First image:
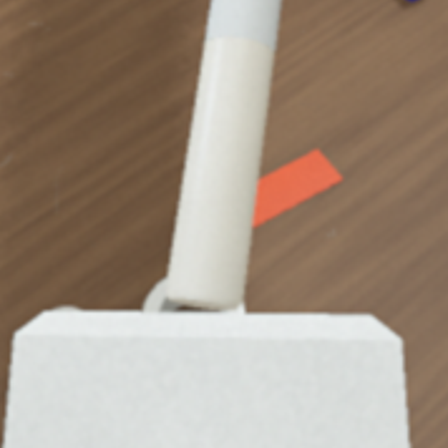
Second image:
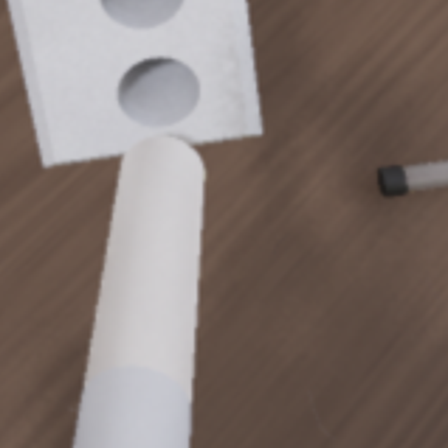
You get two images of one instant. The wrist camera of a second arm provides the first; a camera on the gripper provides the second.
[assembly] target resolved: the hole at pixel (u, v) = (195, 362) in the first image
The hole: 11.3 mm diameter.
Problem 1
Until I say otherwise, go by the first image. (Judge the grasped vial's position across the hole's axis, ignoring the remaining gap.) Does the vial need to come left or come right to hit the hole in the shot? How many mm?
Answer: Left, 0.9 mm

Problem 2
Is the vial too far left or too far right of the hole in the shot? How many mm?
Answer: Right, 0.9 mm

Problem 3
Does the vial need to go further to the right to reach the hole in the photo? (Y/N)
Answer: N

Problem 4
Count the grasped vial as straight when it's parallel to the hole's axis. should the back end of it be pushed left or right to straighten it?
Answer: left

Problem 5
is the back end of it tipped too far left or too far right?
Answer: right

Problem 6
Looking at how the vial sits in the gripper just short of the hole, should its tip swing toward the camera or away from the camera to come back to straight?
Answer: Its tip should swing 2° toward the camera.

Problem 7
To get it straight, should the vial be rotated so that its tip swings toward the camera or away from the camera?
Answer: Toward the camera

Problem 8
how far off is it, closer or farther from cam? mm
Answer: farther, 6.0 mm
